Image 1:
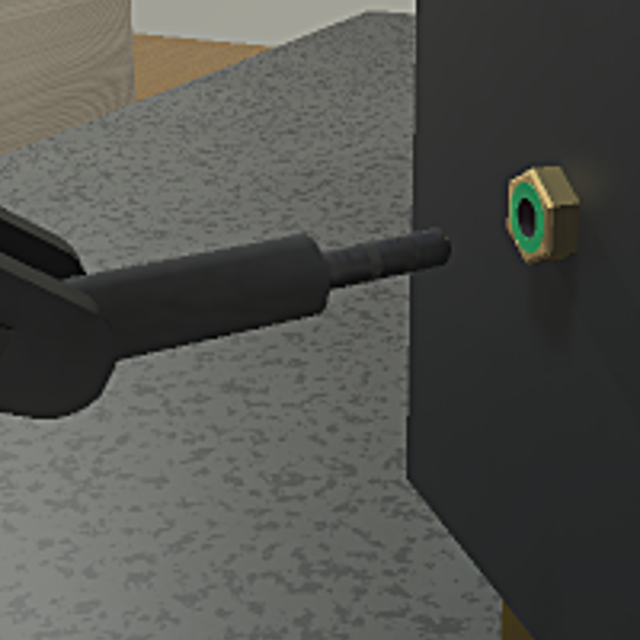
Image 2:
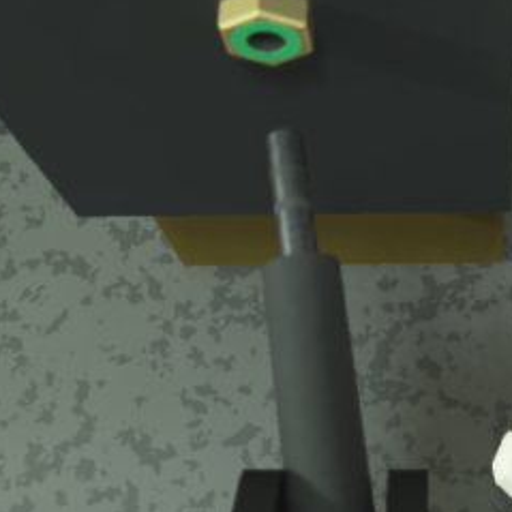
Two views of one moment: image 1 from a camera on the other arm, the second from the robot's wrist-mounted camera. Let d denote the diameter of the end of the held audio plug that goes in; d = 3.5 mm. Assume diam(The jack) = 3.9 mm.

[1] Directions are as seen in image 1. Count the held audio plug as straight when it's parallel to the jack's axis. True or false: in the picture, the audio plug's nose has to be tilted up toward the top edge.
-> False
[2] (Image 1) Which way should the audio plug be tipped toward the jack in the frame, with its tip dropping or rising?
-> dropping
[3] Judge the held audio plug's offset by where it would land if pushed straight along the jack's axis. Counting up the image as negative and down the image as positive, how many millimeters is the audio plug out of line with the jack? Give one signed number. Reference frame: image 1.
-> +1.7 mm
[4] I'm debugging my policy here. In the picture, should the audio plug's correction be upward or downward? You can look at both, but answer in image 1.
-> Upward
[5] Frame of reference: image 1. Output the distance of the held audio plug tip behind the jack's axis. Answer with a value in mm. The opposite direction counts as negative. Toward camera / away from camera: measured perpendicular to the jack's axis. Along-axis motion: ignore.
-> -1.7
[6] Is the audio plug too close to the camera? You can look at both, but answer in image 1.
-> Yes.
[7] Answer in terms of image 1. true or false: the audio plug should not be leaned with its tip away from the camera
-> true
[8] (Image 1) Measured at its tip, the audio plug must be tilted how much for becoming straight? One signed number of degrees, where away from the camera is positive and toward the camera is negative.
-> -8.7°
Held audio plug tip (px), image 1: [443, 246]
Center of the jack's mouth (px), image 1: [527, 217]
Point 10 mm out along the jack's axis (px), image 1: [432, 229]
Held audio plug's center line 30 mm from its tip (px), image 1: [131, 311]
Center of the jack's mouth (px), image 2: [266, 41]
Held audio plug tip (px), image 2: [283, 133]
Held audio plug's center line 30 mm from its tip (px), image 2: [322, 440]
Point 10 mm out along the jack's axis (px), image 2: [259, 130]
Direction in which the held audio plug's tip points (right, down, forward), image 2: [-0.16, -0.90, 0.40]
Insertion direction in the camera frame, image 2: [0.00, -0.91, 0.41]
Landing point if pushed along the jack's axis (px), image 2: [289, 46]
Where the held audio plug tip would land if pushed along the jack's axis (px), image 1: [537, 234]
